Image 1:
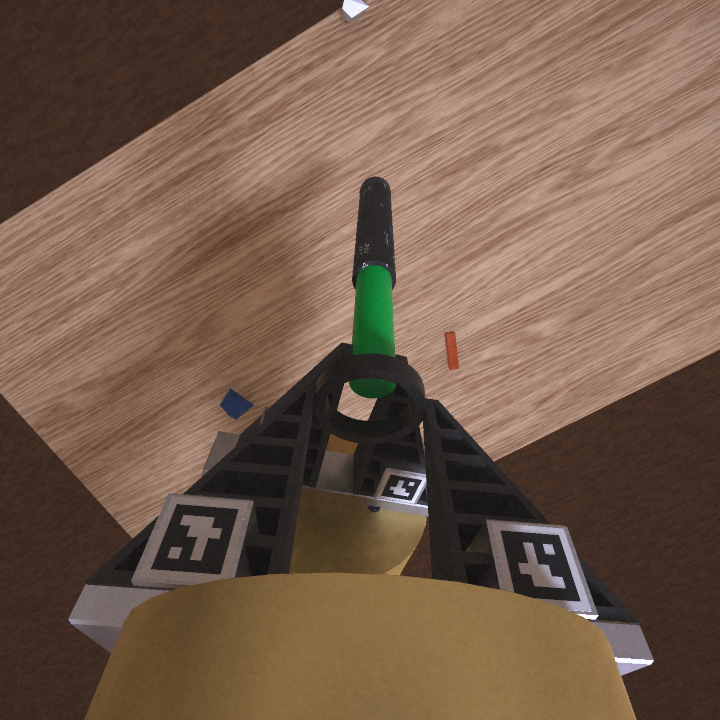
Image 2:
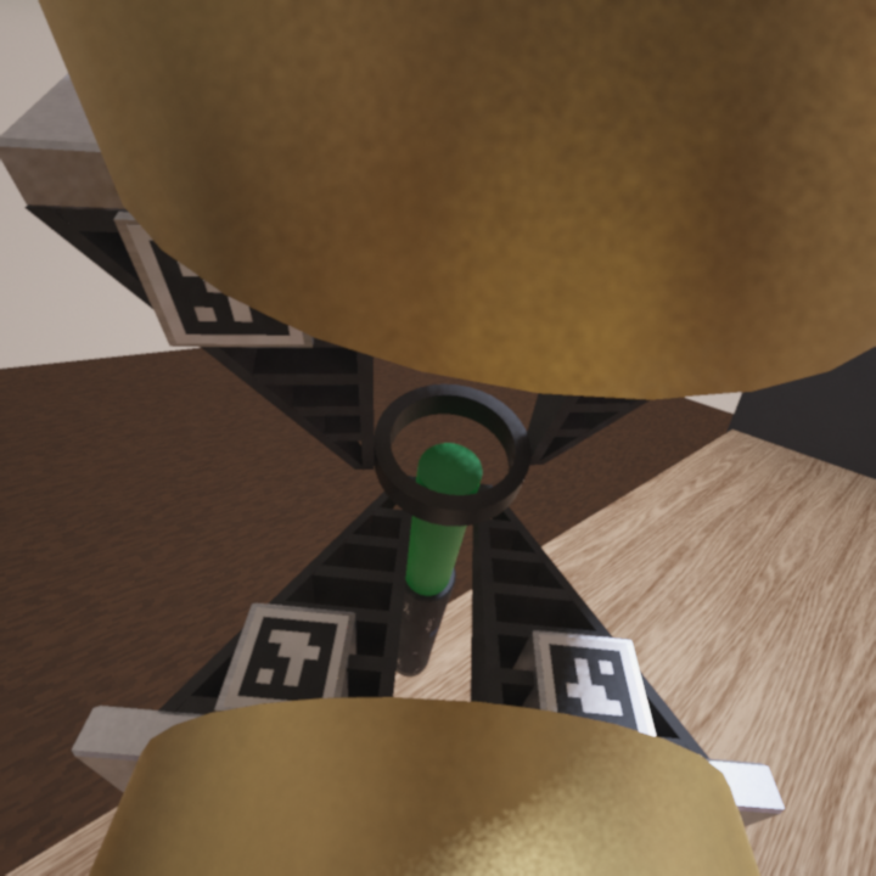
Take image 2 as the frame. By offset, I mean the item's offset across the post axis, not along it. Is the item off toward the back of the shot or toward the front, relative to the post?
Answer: Toward the front
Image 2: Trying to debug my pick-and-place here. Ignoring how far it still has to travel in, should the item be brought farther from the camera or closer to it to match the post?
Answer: Farther
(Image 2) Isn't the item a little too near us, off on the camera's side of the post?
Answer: Yes
